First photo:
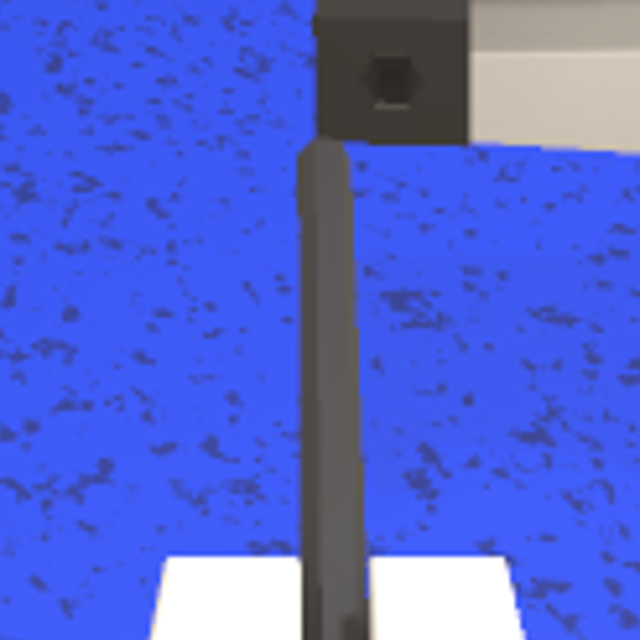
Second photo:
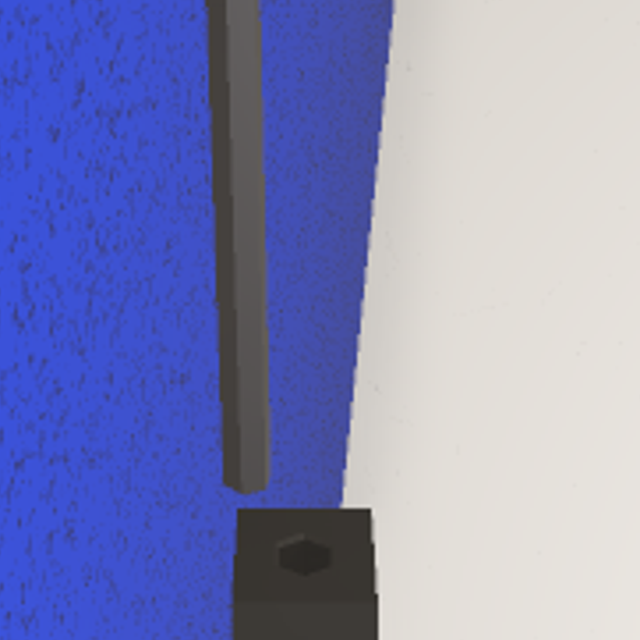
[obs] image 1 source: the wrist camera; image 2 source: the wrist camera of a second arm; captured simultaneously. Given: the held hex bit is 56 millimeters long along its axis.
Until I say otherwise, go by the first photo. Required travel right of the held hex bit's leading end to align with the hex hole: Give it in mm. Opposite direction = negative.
3.7
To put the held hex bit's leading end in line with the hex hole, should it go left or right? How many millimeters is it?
3.7 mm right
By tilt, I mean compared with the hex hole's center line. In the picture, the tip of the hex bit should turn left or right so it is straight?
right
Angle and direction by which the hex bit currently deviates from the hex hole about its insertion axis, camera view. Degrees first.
10.6° clockwise
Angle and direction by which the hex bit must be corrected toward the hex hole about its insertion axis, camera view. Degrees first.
10.6° counterclockwise
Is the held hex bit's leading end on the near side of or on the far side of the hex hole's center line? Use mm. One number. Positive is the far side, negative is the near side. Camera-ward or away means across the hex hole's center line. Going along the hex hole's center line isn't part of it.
4.0
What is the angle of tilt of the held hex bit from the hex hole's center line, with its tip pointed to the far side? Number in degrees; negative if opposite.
-0.3
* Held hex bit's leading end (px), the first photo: (324, 156)
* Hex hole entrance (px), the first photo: (391, 82)
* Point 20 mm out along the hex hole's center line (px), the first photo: (380, 289)
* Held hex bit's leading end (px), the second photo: (247, 481)
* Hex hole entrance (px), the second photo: (304, 553)
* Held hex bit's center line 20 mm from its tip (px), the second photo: (239, 206)
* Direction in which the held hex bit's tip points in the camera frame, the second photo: [0.02, 0.94, 0.35]
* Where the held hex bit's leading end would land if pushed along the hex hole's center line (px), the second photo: (247, 514)
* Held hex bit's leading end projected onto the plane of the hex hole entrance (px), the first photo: (326, 133)
